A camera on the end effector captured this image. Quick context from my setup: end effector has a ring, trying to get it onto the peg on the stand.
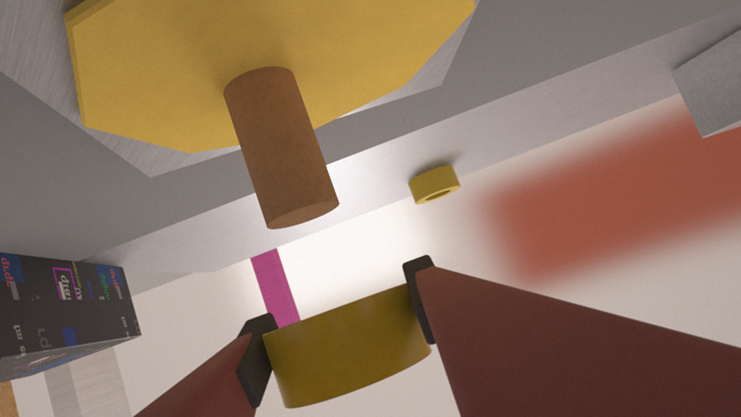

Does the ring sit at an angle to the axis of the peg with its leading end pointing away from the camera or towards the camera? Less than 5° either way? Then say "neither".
neither
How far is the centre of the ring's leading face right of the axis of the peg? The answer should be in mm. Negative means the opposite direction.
0.0
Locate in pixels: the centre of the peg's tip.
(303, 215)
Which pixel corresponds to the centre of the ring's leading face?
(335, 308)
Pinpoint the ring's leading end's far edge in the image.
(335, 308)
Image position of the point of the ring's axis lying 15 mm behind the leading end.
(355, 367)
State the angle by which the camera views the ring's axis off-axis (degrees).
90°
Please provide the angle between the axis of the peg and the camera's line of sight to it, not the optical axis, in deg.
79°
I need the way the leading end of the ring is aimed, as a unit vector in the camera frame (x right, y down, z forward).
[-0.34, -0.93, 0.15]
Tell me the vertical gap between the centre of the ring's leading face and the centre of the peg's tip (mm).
24.8 mm
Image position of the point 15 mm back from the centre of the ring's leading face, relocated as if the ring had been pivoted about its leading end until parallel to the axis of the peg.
(355, 367)
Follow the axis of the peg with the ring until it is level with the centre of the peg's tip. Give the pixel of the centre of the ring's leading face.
(303, 215)
